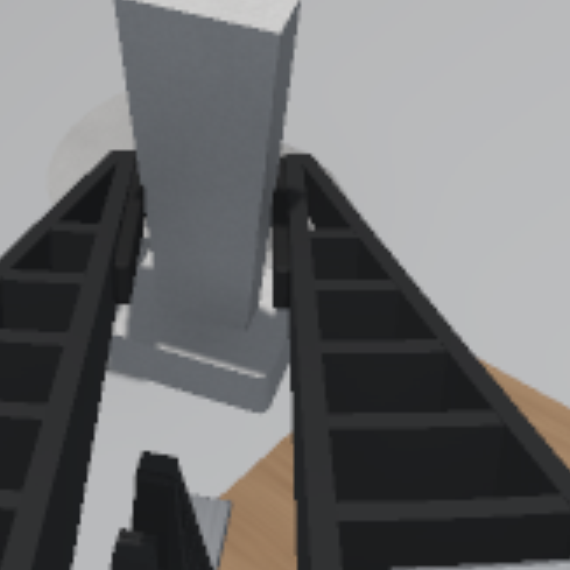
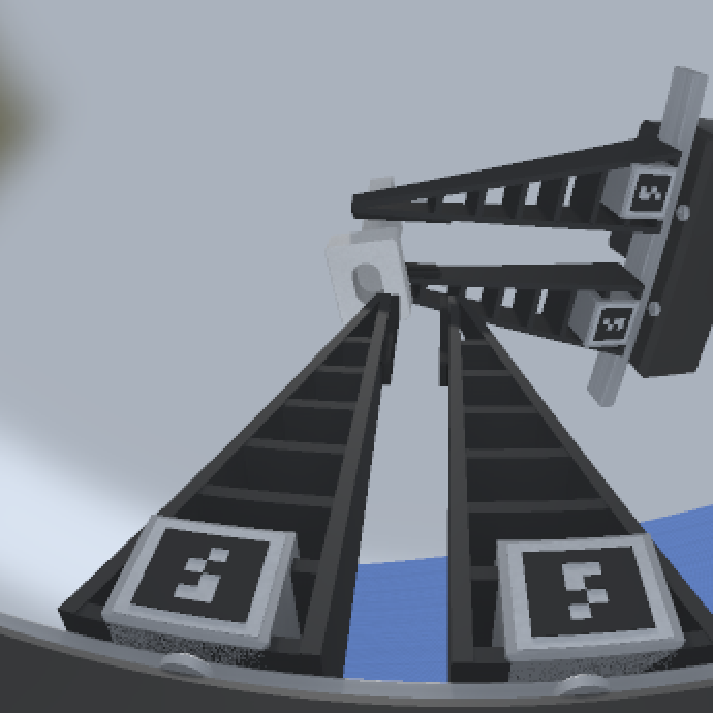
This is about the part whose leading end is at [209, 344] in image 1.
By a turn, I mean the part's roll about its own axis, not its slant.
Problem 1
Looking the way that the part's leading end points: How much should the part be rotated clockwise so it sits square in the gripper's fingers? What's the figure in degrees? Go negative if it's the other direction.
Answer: -19.0
